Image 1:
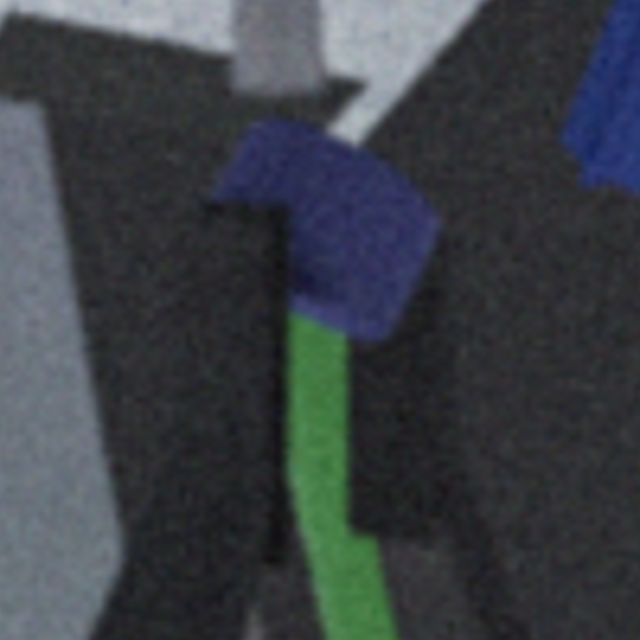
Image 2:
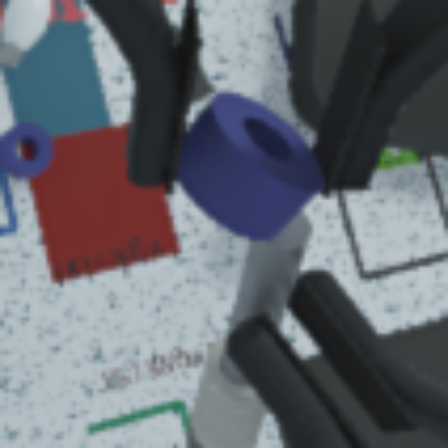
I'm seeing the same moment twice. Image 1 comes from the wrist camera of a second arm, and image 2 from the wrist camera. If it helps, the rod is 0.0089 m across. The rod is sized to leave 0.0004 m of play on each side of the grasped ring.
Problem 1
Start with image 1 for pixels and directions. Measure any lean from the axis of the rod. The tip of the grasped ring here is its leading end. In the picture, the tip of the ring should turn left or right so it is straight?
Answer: left

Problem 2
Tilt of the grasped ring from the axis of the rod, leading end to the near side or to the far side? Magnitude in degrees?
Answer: far side, 20°

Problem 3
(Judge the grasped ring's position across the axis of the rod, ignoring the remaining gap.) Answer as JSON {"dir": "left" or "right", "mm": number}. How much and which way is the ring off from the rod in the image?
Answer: {"dir": "right", "mm": 5}

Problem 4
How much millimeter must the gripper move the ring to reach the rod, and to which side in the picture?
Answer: 5 mm to the left

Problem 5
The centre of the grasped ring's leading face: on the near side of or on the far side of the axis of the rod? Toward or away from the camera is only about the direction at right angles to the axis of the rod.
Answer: far side

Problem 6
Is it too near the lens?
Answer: No
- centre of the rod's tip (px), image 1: [280, 88]
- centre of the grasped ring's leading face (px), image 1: [341, 180]
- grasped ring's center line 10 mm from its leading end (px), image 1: [297, 265]
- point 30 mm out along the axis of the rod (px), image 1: [299, 417]
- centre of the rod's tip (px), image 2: [283, 225]
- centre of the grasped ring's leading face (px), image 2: [223, 190]
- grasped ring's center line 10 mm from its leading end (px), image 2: [264, 145]
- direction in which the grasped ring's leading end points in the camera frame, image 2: [-0.52, 0.71, 0.48]
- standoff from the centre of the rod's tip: 8 mm
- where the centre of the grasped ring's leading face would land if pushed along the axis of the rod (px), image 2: [217, 221]
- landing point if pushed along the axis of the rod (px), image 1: [336, 98]

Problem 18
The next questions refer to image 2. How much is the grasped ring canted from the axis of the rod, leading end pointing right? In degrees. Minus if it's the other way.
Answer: -25

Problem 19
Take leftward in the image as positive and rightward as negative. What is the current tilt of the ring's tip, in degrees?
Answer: 25°
